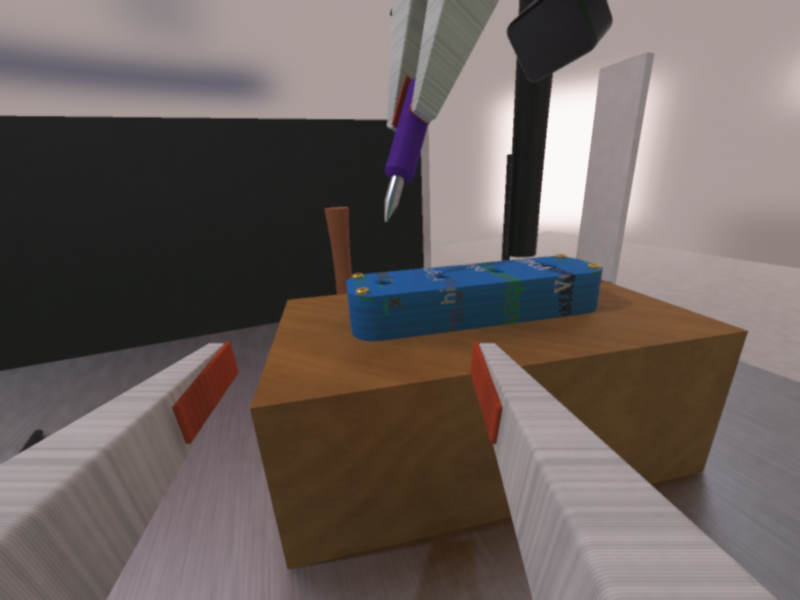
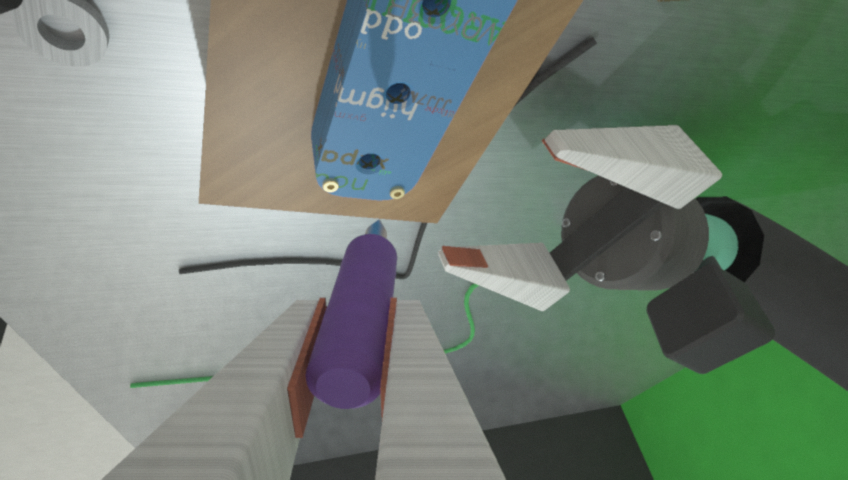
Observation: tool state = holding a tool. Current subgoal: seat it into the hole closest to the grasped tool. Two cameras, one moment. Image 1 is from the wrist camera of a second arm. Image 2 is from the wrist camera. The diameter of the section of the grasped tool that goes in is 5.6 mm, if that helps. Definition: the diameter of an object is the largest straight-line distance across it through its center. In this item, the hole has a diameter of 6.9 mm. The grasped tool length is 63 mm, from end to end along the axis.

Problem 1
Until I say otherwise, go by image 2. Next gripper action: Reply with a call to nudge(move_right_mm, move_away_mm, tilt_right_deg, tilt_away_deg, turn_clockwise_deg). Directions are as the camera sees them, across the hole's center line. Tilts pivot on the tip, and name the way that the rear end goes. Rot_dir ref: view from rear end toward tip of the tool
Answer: nudge(0.9, 3.0, 9, 30, 0)
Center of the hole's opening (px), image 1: [384, 281]
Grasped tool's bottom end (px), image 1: [385, 222]
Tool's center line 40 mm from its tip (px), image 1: [410, 133]
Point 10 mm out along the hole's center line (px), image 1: [383, 258]
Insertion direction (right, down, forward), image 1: [0.05, 0.94, 0.33]
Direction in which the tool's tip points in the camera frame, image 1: [-0.26, 0.96, -0.12]
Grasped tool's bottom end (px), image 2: [379, 220]
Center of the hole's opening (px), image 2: [370, 164]
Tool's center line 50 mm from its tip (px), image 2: [354, 334]
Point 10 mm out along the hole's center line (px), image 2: [375, 188]
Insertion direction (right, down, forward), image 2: [-0.22, -0.81, 0.55]
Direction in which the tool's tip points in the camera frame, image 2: [0.00, -0.44, 0.90]
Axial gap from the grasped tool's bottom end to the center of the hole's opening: 24.3 mm
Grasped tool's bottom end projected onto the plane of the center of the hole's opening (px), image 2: [365, 157]
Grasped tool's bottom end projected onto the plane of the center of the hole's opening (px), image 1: [389, 279]
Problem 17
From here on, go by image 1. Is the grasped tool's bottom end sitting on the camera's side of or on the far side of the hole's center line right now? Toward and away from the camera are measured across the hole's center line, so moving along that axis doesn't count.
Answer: Far side
